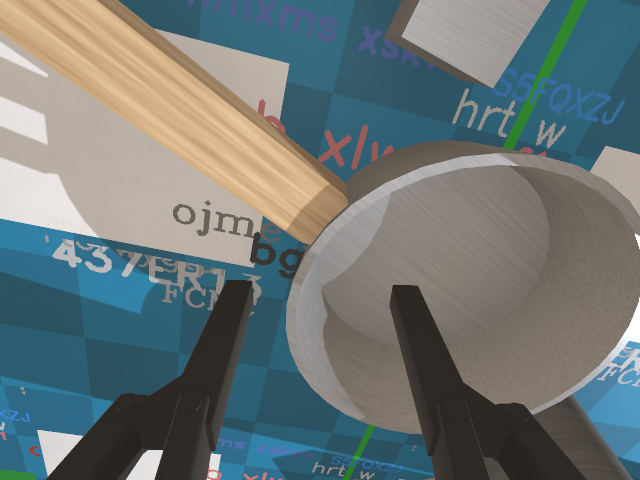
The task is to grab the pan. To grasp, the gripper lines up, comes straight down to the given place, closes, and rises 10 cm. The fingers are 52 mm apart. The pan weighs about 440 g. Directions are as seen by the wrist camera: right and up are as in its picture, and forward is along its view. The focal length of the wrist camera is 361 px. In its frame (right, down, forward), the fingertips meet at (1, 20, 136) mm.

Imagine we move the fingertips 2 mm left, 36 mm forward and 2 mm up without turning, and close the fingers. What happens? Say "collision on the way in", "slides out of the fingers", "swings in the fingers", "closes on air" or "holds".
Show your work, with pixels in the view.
Open fingertips: (263, 276) and (372, 279)
Their height above the table: 6 mm
Way in: clear.
The fingers overlap it by 41 mm from their tips.
Width at the pads: 12 mm
Once gripped, the pads press on it about 15° from head-on.
Weight: about 440 g
Center of mass: (425, 270), 55 mm horizontally from the middle of where it's gripped
That's more twist than the pads can resist.
Answer: swings in the fingers

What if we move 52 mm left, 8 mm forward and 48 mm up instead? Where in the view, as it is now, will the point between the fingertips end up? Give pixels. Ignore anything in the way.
(192, 169)

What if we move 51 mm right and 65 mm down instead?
(458, 465)
